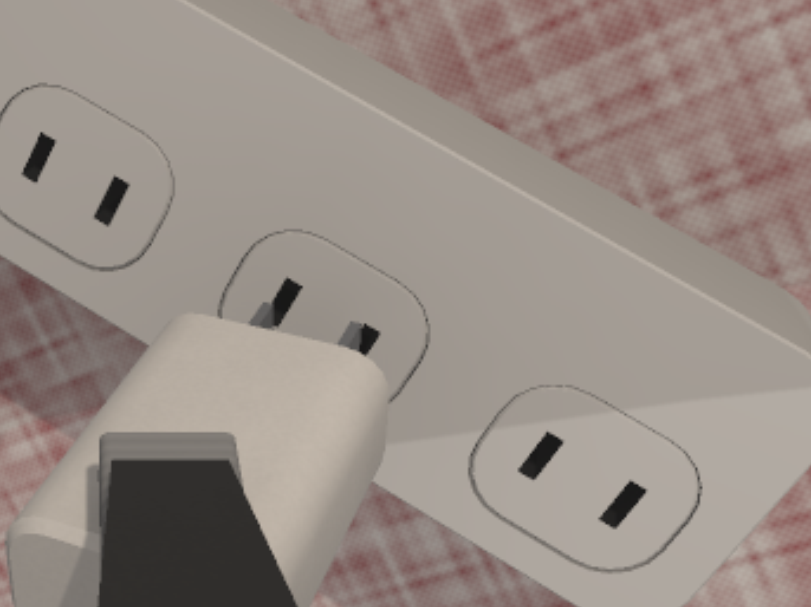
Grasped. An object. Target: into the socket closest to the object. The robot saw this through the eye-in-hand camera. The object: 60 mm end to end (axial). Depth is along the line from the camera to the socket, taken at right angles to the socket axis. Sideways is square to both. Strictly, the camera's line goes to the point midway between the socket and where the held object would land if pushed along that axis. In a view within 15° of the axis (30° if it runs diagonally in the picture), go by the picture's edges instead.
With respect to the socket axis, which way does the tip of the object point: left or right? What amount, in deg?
2 deg right
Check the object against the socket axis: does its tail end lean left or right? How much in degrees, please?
2 deg left
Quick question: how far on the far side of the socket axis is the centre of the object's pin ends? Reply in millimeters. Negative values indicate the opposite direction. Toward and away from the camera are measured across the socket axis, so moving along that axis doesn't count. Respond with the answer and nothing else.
-0.4
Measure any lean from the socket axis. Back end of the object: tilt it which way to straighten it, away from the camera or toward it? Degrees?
Toward the camera, 15°
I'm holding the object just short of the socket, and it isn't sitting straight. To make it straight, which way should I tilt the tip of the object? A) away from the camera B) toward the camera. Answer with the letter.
A
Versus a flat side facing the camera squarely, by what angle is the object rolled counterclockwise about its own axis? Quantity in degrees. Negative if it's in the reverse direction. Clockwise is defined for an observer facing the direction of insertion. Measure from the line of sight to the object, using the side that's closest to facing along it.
24
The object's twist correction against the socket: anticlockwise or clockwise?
The twist correction is clockwise.
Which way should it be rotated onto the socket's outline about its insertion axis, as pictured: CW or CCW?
CW
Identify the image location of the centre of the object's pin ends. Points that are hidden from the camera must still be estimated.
(311, 329)
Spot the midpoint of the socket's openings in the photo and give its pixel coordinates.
(320, 325)
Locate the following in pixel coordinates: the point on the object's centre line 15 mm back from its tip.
(274, 389)
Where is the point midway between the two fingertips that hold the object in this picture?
(161, 555)
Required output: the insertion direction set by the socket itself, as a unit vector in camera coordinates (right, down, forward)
[0.35, -0.34, 0.87]
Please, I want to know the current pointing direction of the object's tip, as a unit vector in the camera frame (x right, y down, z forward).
[0.46, -0.53, 0.71]
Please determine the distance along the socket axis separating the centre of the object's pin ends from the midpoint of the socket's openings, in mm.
3.7
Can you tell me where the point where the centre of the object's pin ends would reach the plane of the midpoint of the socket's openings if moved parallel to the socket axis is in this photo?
(316, 320)
